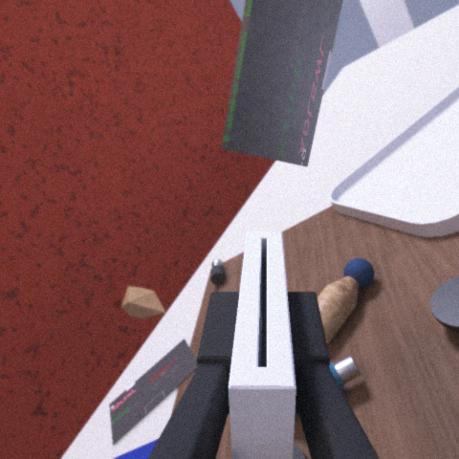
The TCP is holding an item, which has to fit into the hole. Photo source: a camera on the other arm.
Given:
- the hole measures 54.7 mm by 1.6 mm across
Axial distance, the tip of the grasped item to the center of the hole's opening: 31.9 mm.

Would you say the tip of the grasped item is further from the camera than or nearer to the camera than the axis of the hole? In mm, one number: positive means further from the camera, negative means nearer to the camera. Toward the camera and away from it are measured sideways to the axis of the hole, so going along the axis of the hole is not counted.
-6
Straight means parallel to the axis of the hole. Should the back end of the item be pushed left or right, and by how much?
Left, 10.6°
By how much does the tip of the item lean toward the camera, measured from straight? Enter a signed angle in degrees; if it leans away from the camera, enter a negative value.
13.4°
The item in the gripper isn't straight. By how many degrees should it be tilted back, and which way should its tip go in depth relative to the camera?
13.4°, tip away from the camera
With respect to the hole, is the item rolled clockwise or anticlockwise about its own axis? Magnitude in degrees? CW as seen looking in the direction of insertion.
Clockwise, 18.6°
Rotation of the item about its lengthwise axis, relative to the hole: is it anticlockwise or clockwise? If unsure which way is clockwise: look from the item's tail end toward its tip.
Clockwise
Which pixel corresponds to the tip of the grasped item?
x=279, y=161
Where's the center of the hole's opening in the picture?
x=263, y=284
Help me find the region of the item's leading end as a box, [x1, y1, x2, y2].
[225, 149, 306, 166]
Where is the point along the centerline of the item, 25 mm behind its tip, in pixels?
x=306, y=23
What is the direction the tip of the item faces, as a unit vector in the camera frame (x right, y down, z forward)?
[-0.19, 0.96, 0.20]
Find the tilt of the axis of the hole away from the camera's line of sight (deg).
57.9°
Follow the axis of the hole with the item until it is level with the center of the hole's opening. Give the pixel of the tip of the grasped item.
x=276, y=297
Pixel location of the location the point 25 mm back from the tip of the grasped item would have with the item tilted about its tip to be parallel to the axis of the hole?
x=282, y=12
